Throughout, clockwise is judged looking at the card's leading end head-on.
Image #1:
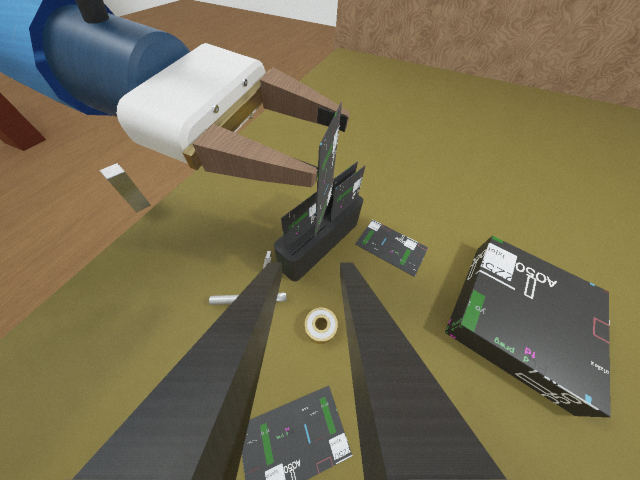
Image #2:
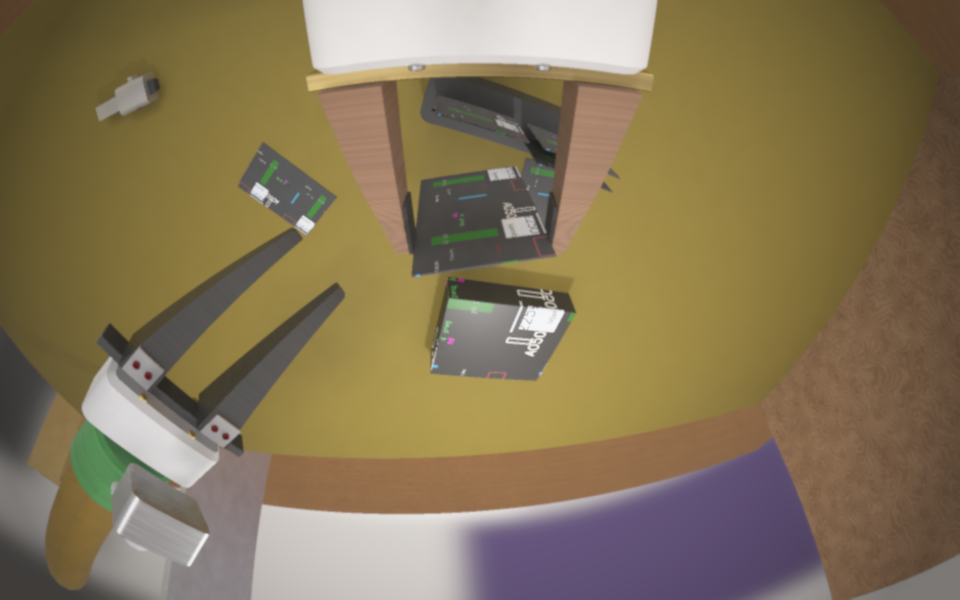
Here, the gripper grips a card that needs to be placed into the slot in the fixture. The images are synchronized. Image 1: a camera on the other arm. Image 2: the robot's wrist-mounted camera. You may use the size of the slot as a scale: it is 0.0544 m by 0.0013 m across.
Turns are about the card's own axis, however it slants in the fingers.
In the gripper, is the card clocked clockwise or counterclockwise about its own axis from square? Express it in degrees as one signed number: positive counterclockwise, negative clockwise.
-6
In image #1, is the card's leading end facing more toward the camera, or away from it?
away
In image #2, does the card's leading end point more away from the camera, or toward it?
away
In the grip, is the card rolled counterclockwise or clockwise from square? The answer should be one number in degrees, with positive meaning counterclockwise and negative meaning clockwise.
-6
